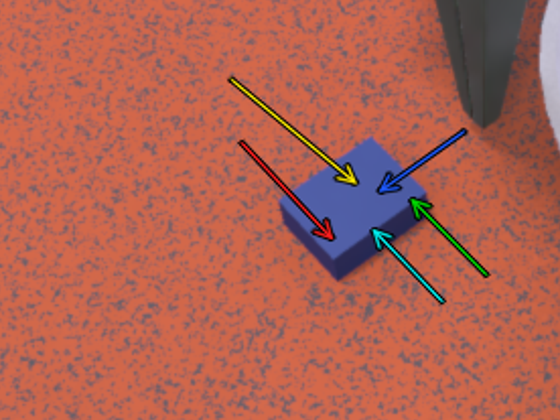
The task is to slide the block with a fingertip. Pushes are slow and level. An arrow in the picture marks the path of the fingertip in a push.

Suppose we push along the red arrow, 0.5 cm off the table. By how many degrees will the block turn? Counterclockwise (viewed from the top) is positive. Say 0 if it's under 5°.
45
